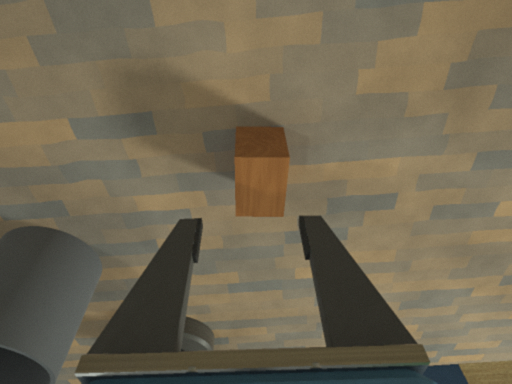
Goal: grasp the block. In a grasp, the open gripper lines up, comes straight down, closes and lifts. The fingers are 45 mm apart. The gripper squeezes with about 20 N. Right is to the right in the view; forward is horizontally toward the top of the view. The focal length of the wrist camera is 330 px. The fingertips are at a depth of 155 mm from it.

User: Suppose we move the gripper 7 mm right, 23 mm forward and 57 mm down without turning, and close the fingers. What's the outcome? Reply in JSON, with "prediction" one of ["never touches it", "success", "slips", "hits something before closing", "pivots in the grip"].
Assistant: {"prediction": "never touches it"}

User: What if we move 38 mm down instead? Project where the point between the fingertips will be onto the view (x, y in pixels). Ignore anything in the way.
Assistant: [249, 174]
